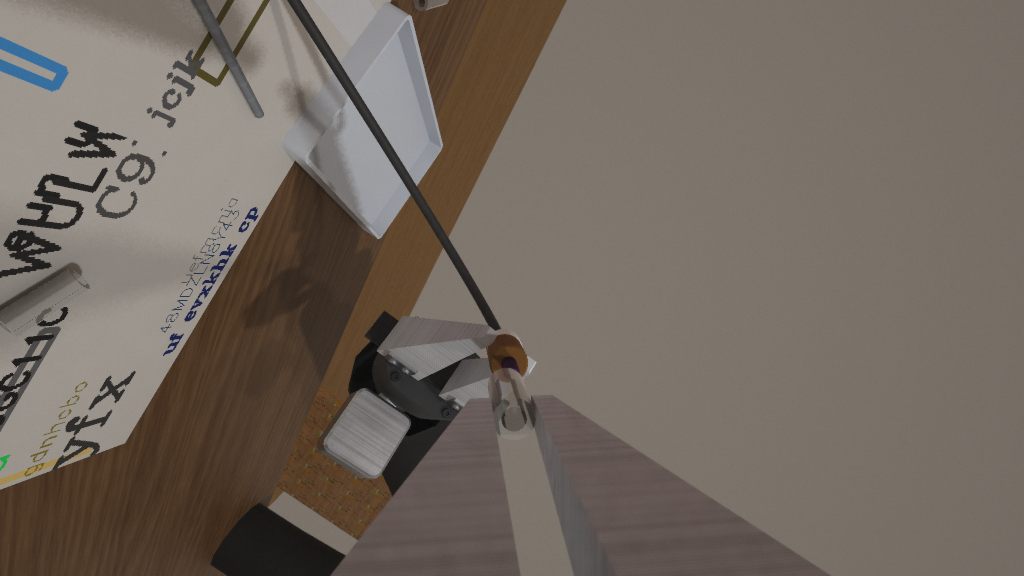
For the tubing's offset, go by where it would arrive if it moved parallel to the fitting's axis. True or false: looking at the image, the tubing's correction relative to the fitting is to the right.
True
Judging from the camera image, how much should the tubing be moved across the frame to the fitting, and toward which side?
2.7 mm toward the right
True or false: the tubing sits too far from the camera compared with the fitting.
False
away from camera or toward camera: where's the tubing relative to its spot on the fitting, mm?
toward camera, 3.9 mm
